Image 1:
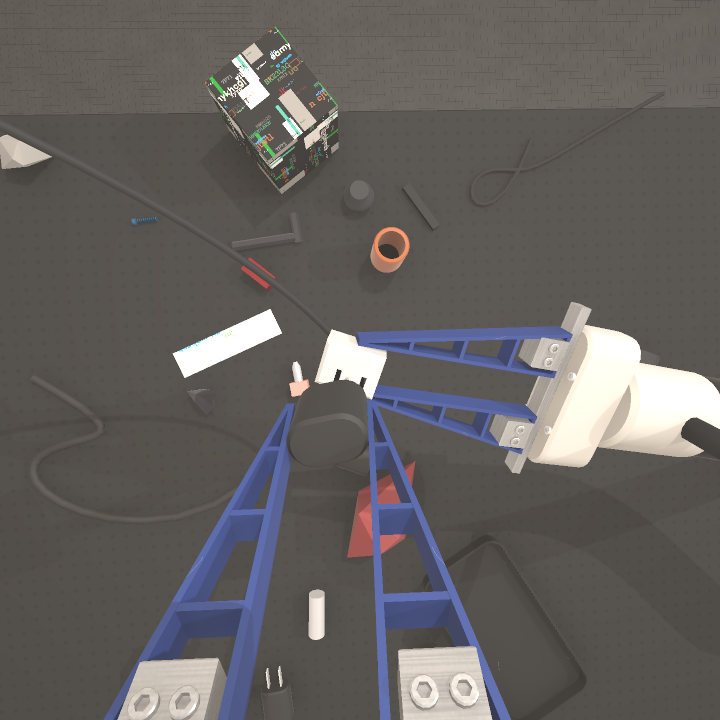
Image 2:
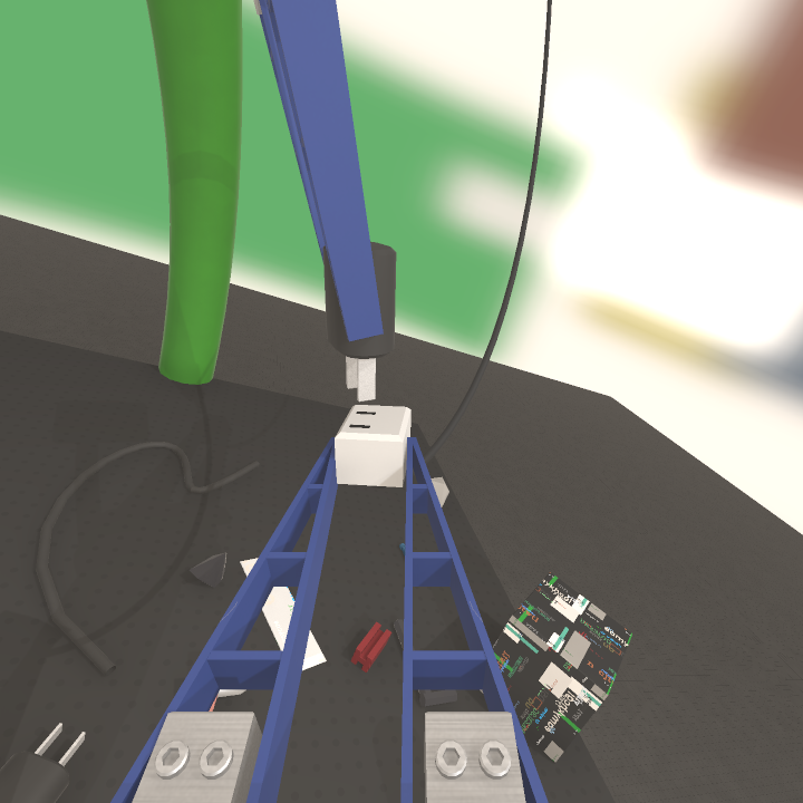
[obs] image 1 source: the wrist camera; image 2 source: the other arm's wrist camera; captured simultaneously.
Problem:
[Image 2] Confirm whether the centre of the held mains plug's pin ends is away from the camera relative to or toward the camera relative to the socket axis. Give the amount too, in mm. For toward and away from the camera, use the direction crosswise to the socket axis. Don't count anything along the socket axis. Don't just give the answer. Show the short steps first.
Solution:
Image 2: tip at (360, 393), socket at (362, 419)
Image 1: tip at (335, 385), socket at (349, 380)
Let g be the gap along the axis, d the offset away from image 2's camera, and s the offset to the right in image 2
s ≈ -0.6 mm
In image 2 it looks 9.5 mm out along the axis: 0.92 g + 0.38 d = 9.5
In image 1 it looks -6.3 mm across the axis (right is positive): -0.99 d - 0.1 s = -6.3
Solving: g = 7.7 mm, d = 6.4 mm
Final answer: away, 6.4 mm

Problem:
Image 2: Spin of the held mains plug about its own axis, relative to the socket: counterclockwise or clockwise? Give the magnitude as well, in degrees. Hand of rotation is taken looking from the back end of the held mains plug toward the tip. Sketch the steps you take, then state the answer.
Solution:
Across its tip, its midline runs from (352, 394) to (368, 392)
Matched to the socket, that would run from (352, 393) to (369, 394)
So it's rolled about 30° counterclockwise
Final answer: counterclockwise, 30 deg

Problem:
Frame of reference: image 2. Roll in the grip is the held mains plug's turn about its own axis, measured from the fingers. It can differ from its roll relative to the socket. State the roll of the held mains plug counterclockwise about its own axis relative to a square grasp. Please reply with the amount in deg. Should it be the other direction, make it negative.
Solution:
10

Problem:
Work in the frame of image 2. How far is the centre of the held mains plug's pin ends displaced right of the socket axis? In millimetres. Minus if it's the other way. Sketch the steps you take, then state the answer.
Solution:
Tip at (360, 393), socket at (362, 419)
Gap along the axis ≈ 7.7 mm
Pushed straight in, it lands at (361, 413)
Its miss has a component of 1.6 px left
Scale that way ≈ 2.72 px/mm
Offset = 1.6 / 2.72 = 0.6 mm
Final answer: -0.6

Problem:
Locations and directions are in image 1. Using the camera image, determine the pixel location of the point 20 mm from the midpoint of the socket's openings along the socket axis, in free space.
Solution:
(346, 397)

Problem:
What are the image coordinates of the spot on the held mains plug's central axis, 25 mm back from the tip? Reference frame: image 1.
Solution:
(331, 409)

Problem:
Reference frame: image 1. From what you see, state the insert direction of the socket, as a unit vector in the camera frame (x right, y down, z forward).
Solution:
[0.04, -0.35, 0.93]

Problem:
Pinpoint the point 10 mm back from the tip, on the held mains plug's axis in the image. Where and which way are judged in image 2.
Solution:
(360, 368)

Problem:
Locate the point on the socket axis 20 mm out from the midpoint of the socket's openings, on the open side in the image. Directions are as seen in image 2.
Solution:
(361, 366)

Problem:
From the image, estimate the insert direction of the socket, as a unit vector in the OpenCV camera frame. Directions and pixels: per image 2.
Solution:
[-0.02, 0.93, 0.36]

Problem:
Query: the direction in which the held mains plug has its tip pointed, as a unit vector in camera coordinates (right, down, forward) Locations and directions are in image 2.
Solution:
[-0.04, 0.91, 0.42]

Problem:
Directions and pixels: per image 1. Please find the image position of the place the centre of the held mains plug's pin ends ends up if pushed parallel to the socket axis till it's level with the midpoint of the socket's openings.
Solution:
(336, 379)
